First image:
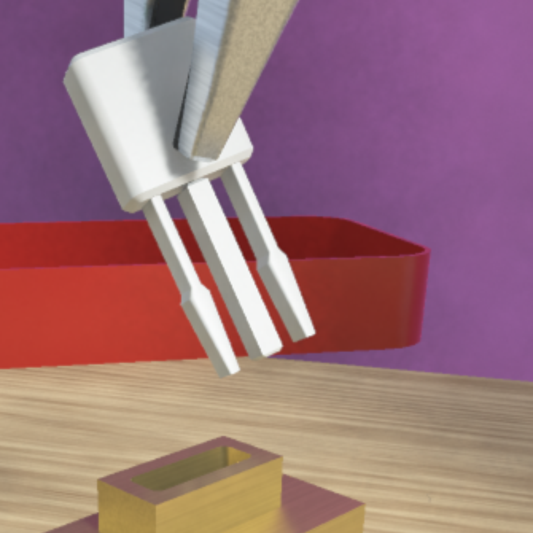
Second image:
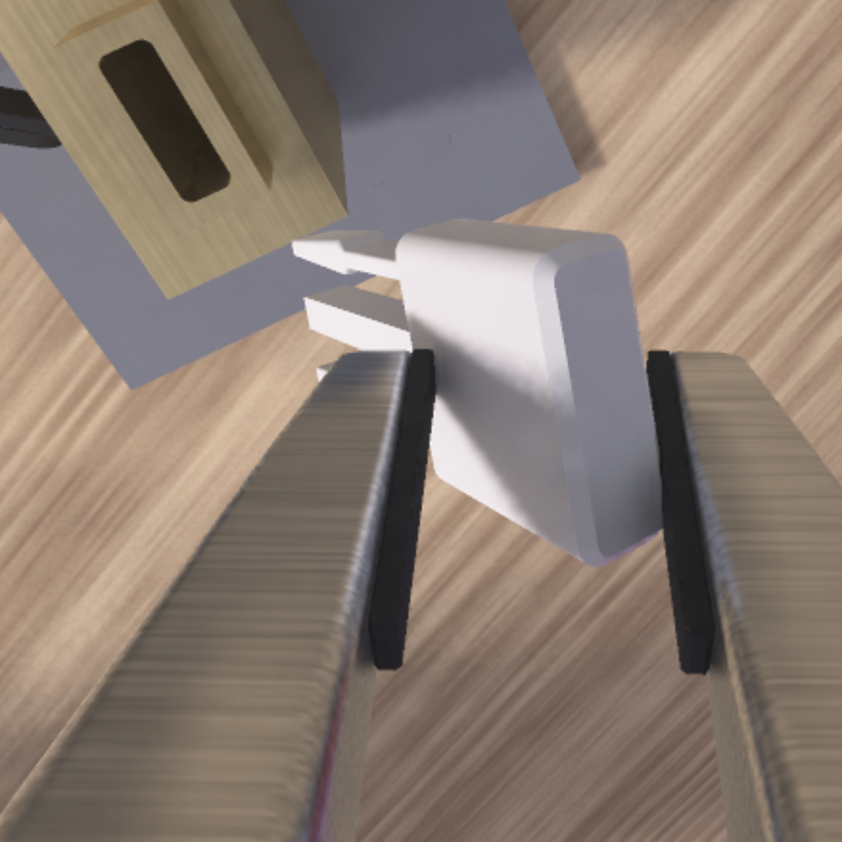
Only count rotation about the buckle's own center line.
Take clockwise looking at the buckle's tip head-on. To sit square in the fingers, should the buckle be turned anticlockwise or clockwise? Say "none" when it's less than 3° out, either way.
anticlockwise
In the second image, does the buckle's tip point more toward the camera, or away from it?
away
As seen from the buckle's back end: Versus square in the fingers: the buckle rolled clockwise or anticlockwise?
anticlockwise
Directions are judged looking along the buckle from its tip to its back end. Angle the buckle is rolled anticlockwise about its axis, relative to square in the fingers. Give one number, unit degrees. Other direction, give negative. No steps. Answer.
-11
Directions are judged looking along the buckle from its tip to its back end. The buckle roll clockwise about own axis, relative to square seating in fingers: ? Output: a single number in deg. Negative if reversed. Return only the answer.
+11
